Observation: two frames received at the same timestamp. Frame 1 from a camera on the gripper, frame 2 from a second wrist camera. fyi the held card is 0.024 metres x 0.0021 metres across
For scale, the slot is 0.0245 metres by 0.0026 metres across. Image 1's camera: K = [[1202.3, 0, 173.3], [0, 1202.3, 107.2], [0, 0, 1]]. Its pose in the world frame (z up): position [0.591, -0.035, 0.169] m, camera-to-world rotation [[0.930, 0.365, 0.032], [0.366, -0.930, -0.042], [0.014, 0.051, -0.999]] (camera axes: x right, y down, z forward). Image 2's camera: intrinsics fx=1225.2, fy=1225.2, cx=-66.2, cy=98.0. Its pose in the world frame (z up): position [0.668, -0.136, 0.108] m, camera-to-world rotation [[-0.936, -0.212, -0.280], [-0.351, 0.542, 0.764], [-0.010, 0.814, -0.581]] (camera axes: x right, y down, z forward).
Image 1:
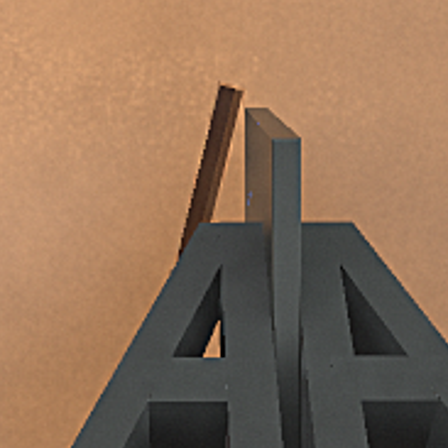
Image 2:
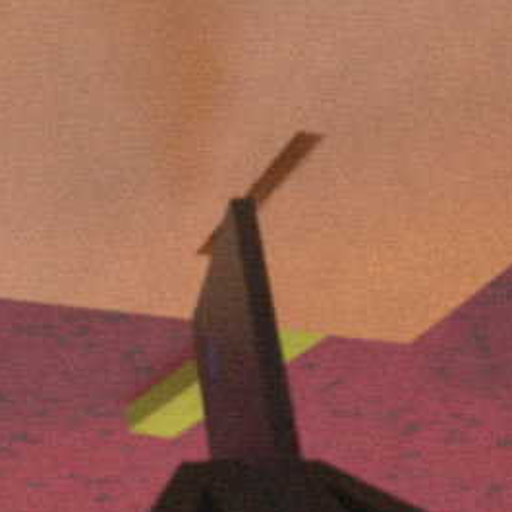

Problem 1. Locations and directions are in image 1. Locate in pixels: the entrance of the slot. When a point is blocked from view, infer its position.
[203, 202]
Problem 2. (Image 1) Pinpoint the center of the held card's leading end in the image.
[255, 230]
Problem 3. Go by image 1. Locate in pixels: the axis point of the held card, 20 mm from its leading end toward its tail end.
[272, 273]
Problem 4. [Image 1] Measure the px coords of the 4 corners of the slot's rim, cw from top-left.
[219, 84], [244, 90], [187, 319], [163, 313]
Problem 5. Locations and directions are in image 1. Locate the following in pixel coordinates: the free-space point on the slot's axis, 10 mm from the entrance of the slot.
[207, 216]
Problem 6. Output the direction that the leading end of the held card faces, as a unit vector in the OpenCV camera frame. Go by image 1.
[0.00, -0.07, 1.00]
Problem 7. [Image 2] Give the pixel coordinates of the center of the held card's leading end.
[219, 263]
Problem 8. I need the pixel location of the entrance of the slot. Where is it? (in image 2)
[254, 201]
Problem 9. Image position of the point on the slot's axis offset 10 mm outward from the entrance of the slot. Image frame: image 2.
[269, 292]
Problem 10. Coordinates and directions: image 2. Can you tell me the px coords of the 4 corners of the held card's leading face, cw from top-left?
[229, 195], [253, 195], [210, 319], [189, 320]
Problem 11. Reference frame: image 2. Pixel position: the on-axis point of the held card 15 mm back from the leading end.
[243, 414]
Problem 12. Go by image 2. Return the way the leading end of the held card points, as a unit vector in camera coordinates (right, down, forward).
[0.00, -0.80, 0.60]
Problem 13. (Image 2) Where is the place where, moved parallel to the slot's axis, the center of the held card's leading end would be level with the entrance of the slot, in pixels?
[209, 192]
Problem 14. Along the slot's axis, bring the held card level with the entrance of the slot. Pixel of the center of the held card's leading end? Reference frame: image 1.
[249, 219]
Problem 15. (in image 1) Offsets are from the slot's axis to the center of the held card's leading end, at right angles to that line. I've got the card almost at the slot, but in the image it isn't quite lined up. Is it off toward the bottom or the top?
bottom
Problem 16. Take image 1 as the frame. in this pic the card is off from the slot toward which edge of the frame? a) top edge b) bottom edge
b
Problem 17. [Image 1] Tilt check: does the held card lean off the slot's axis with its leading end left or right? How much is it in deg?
1 deg right
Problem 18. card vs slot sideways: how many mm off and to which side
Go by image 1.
4.8 mm, right
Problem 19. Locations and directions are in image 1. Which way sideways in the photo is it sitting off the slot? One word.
right
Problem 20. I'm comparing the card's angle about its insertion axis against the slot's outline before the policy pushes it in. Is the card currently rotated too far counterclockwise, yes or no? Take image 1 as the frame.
Yes.
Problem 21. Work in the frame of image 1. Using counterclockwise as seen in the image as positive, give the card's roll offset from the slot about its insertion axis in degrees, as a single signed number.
14
